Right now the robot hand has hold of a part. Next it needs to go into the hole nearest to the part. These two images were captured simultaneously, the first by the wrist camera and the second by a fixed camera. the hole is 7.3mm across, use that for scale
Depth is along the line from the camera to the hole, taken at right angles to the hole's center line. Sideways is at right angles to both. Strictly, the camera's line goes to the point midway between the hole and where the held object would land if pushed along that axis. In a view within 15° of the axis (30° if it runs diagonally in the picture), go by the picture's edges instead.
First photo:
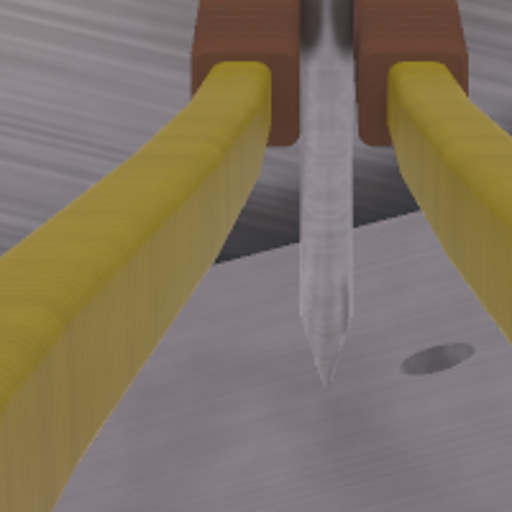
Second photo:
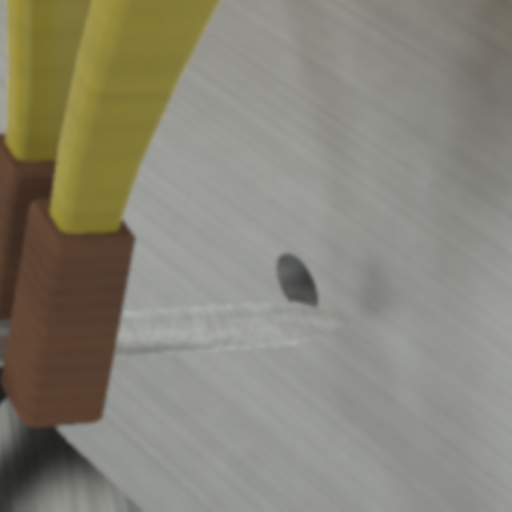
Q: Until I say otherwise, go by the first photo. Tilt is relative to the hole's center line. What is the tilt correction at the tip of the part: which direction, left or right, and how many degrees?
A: Right, 14°

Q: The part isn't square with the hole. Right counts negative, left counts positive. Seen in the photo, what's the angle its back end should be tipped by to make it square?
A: 14°

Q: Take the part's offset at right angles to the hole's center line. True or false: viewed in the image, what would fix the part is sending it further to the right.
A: True
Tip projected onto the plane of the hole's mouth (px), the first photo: (328,393)
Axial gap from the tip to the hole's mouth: 0.9 mm
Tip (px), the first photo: (326,383)
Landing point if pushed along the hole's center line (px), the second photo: (357,315)
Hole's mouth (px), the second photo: (297,283)
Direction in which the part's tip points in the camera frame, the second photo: [0.93, -0.01, 0.38]
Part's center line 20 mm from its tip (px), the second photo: (178,330)
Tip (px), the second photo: (350,319)
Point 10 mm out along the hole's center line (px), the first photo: (408,254)
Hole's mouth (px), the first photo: (436,358)
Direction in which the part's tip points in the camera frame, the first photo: [0.00, 0.97, 0.24]
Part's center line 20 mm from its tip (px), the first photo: (326,181)

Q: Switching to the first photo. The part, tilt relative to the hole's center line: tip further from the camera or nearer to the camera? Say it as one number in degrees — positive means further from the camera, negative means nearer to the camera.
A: 14

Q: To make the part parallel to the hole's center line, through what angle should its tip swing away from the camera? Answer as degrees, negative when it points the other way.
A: -14
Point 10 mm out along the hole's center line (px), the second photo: (224,318)

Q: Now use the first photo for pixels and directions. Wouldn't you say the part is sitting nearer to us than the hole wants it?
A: Yes

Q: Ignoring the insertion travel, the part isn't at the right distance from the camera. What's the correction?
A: Move it farther from the camera.
